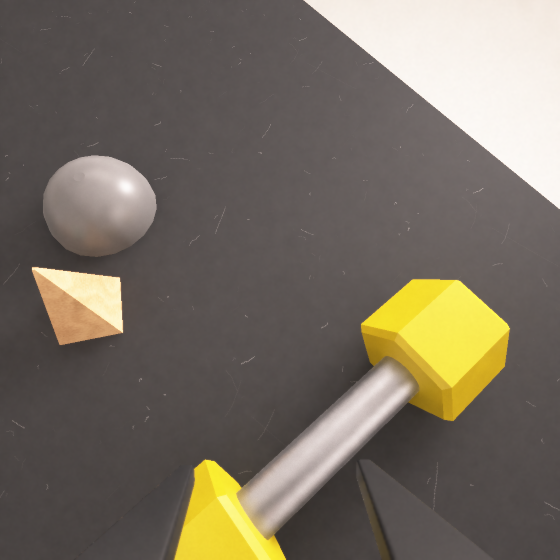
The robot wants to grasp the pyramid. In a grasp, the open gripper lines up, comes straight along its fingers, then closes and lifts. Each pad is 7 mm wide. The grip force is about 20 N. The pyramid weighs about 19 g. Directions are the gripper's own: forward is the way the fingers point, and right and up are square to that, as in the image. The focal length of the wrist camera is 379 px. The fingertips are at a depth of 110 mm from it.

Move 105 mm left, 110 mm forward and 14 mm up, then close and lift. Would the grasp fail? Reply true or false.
true

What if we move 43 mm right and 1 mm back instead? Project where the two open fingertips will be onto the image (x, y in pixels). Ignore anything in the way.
[344, 470] and [504, 465]

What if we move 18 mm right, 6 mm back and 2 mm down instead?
[255, 494] and [424, 488]

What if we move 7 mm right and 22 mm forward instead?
[226, 428] and [361, 424]

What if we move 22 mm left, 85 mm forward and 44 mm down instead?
[188, 435] and [277, 433]
